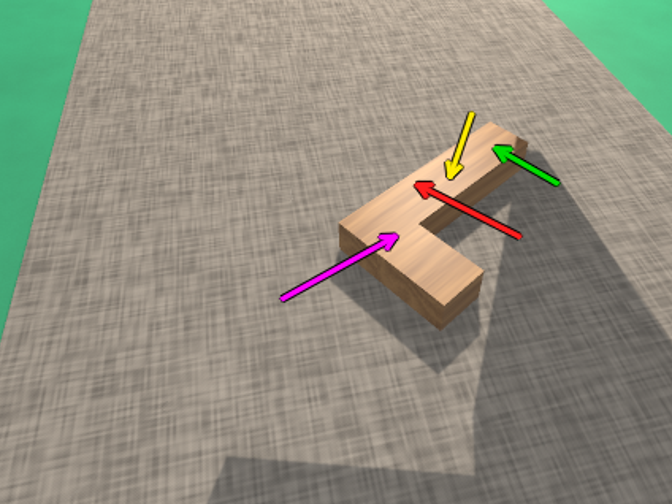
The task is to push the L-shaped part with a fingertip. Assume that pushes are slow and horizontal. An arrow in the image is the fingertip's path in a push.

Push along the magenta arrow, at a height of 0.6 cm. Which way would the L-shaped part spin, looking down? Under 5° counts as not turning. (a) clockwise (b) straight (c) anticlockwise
b
